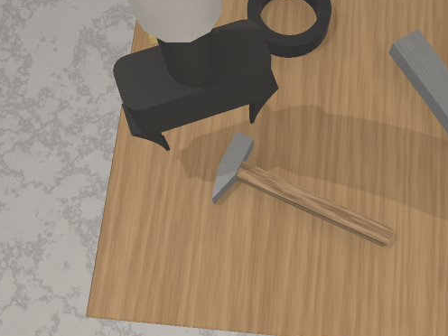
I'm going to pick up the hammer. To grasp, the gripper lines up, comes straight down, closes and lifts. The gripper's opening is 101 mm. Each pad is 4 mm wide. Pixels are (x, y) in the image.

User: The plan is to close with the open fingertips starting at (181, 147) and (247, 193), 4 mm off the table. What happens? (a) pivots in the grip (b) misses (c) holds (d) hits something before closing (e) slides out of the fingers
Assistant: c
